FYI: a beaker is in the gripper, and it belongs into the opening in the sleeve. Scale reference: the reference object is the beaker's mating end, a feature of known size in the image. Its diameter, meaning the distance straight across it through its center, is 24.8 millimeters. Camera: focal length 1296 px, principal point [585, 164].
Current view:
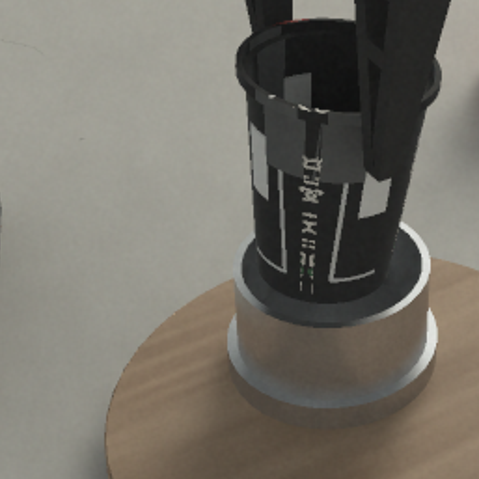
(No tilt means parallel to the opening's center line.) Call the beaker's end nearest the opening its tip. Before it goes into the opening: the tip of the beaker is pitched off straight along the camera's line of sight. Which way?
Toward the lens

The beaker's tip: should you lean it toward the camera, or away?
away

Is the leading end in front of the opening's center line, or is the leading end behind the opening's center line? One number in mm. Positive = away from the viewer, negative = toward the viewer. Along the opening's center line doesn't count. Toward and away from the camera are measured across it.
-1.7

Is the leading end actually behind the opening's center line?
no

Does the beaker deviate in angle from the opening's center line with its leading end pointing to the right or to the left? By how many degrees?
left, 4°

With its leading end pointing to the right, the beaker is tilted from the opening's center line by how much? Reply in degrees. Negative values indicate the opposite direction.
-4

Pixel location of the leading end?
[323, 262]

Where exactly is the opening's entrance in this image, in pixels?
[333, 262]

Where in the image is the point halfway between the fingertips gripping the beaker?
[325, 115]

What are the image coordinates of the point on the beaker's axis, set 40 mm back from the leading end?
[339, 78]

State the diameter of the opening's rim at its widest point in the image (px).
181 px

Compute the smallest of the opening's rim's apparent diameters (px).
112 px

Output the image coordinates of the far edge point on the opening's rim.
[332, 209]

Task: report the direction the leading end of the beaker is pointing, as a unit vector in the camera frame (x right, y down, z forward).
[-0.17, 0.84, 0.51]

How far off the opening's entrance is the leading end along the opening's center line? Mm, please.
1.4 mm

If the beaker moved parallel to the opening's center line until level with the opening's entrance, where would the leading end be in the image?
[323, 268]
